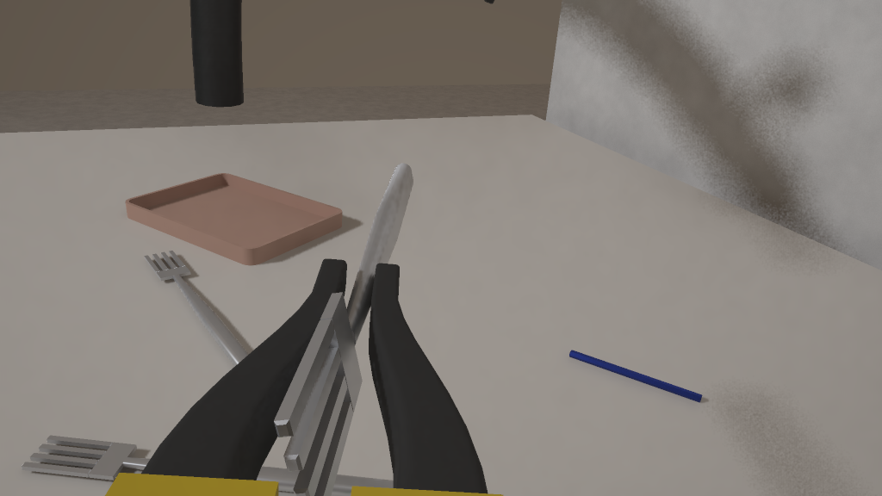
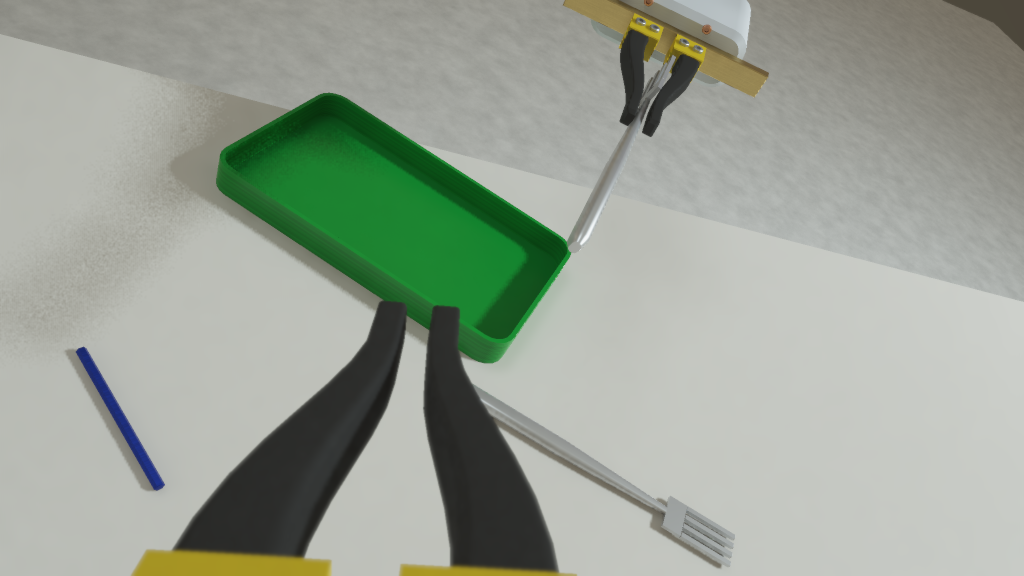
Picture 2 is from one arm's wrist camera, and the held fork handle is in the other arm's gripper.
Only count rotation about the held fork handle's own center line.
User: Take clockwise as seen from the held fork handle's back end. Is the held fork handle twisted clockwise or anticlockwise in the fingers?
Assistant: Anticlockwise
